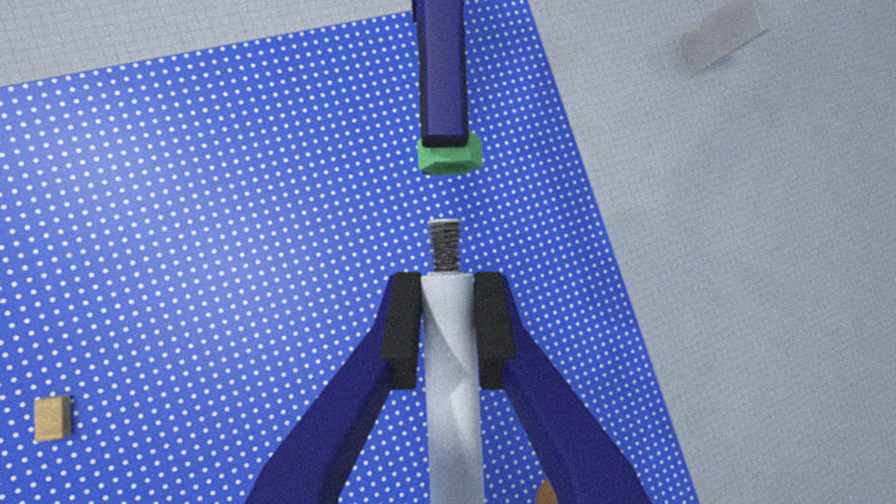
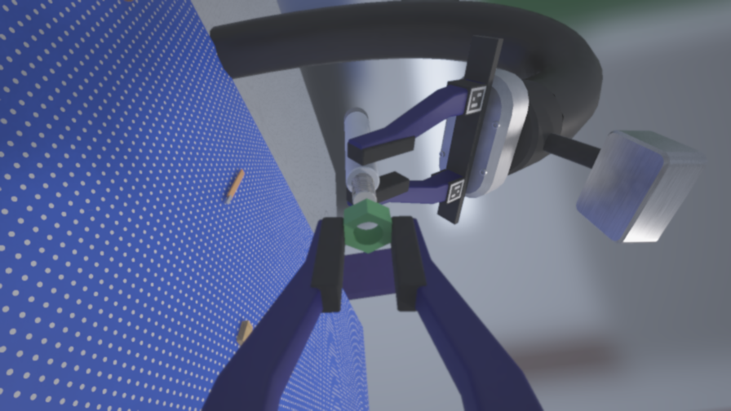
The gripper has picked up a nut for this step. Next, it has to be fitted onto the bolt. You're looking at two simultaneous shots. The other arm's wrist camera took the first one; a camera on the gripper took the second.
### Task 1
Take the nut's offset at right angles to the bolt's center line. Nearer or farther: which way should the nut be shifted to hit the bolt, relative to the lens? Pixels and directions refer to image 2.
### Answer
Farther

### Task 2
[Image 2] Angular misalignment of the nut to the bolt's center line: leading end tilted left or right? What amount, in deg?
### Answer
right, 1 degree
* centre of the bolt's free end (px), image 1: [444, 220]
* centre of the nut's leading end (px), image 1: [451, 168]
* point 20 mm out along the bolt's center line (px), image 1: [441, 163]
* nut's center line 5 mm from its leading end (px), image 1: [450, 154]
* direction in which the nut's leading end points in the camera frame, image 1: [0.07, 1.00, -0.05]
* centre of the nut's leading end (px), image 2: [366, 218]
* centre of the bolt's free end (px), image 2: [364, 201]
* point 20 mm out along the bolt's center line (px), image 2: [367, 227]
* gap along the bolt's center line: 17.9 mm
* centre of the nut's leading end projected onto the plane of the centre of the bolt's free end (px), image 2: [364, 195]
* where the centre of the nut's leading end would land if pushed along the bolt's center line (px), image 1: [453, 220]

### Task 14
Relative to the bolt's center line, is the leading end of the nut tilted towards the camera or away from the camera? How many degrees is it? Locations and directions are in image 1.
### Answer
towards, 1 degree

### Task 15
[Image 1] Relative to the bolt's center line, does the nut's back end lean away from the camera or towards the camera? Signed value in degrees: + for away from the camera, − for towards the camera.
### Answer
1
